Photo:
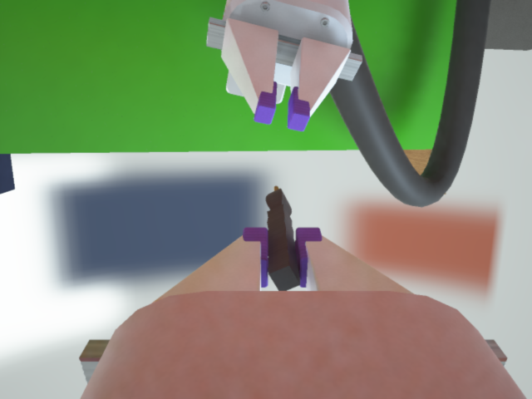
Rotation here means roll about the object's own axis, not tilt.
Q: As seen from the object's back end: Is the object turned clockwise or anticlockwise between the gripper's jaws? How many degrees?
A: 27.0° anticlockwise
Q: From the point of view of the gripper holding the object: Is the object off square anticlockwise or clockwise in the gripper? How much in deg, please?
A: 27.0° anticlockwise
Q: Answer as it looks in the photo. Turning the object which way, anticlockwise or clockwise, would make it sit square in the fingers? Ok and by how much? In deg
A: 27.0° clockwise
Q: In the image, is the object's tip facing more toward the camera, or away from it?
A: Away
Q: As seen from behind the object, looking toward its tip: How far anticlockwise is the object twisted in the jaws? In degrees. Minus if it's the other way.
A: 27.0
